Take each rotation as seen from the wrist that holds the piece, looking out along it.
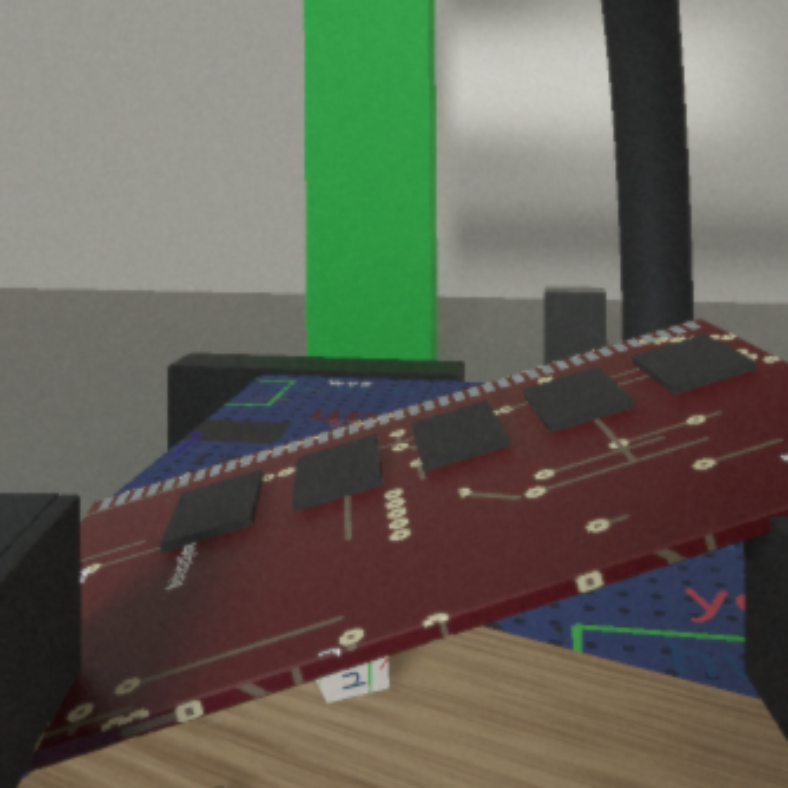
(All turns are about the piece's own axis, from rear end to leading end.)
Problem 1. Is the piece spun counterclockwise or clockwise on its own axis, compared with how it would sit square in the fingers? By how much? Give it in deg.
counterclockwise, 15°
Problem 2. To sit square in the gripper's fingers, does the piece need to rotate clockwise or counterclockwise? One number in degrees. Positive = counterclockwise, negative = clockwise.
-15
